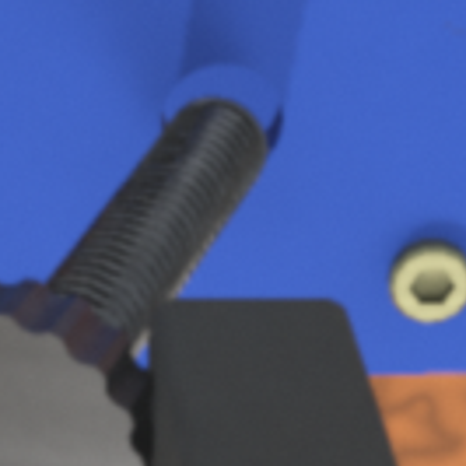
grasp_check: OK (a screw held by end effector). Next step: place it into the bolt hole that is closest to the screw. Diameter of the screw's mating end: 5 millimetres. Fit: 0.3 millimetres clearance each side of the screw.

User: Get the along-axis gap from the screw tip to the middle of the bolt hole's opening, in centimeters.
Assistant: 0.08 cm

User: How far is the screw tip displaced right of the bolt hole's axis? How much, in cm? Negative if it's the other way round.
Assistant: -0.02

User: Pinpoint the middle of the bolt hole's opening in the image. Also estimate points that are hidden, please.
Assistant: (222, 121)

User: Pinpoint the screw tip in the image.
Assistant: (218, 143)

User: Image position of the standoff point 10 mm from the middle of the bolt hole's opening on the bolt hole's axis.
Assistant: (228, 211)

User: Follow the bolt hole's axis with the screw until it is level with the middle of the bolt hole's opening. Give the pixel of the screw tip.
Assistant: (218, 136)

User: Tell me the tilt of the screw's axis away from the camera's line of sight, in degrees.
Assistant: 28 degrees

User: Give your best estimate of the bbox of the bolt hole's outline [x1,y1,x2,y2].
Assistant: [161, 64, 282, 176]

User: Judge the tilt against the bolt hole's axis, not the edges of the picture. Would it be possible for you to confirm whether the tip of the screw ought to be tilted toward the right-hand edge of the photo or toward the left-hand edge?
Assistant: It ought to be tilted toward the left-hand edge.

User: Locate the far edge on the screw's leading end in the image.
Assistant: (221, 191)

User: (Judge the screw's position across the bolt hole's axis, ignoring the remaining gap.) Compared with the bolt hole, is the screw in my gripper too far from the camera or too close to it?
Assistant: It's too far from the camera.

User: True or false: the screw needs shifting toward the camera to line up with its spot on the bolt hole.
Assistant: True

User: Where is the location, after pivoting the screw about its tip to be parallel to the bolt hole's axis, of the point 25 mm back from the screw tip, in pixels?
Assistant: (236, 400)
